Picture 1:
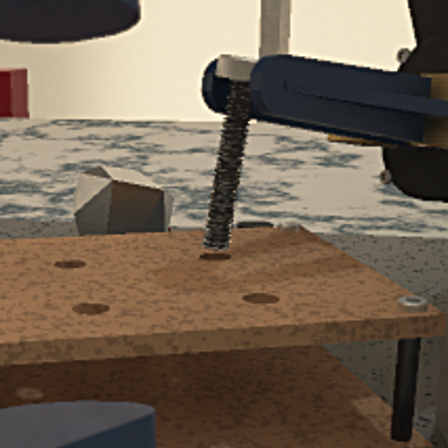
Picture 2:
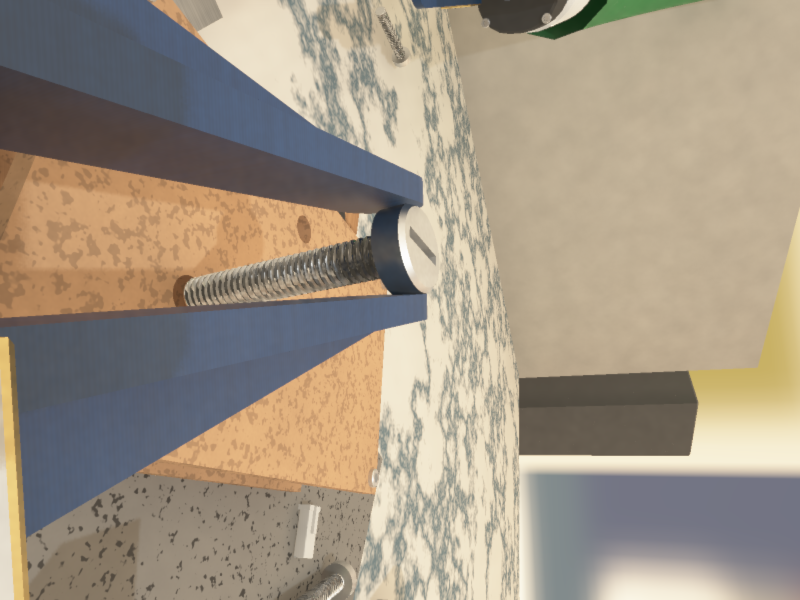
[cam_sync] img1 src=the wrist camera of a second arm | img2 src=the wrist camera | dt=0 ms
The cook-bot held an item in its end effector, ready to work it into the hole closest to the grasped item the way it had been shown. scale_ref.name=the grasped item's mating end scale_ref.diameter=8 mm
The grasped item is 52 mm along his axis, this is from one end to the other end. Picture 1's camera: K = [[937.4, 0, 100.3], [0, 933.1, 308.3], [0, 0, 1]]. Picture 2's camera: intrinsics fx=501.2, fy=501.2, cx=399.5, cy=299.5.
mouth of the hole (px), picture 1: (215, 256)
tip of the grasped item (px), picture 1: (214, 248)
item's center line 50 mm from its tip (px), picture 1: (246, 64)
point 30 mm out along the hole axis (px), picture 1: (217, 148)
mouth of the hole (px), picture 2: (188, 295)
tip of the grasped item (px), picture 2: (197, 296)
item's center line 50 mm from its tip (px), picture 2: (413, 248)
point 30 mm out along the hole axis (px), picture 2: (316, 281)
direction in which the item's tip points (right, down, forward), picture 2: [-0.89, 0.15, 0.43]
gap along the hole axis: 2 mm
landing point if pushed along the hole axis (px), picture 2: (188, 297)
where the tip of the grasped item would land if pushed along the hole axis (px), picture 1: (214, 256)

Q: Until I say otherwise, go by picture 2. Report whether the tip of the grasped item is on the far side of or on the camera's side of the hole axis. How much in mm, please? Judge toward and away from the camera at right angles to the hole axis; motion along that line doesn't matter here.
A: 0 mm

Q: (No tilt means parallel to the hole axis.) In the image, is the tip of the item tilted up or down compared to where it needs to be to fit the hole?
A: down

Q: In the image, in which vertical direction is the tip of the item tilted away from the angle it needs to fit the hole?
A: Down

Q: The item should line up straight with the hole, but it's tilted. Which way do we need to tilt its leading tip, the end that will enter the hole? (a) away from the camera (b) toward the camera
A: b

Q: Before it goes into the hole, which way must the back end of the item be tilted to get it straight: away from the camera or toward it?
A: The back end must be tilted 7.2° away from the camera.

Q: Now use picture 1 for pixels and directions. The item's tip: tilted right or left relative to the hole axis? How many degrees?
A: left, 8.2 degrees

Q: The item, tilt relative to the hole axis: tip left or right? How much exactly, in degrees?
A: left, 8.2 degrees
